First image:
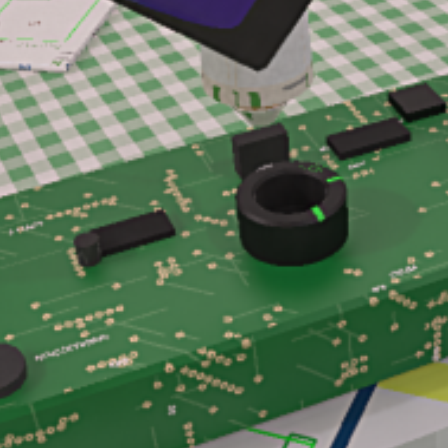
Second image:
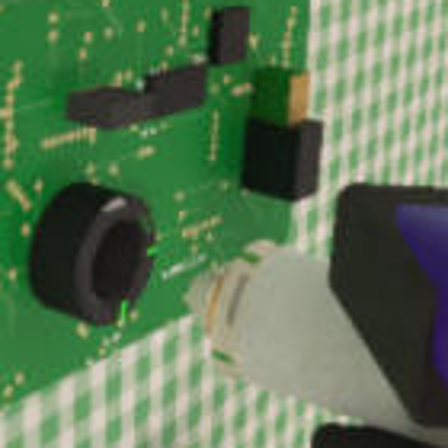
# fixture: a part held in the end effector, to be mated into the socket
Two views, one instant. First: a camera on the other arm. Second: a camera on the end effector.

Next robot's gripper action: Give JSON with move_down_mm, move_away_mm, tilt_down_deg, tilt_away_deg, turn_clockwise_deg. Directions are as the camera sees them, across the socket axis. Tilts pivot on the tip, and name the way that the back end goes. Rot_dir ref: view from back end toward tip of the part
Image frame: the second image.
{"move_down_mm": -0.3, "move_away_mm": 2.7, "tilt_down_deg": 0, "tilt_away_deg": 0, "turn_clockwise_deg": 0}
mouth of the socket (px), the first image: [290, 190]
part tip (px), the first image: [261, 118]
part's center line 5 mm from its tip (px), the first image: [258, 81]
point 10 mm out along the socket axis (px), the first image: [285, 120]
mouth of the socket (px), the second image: [120, 262]
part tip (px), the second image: [197, 291]
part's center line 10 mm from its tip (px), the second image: [295, 324]
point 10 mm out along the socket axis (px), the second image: [206, 291]
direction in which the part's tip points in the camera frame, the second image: [-0.75, -0.17, 0.64]
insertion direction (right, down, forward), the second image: [-0.74, -0.17, 0.65]
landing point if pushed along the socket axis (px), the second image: [104, 260]
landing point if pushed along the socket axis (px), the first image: [267, 192]
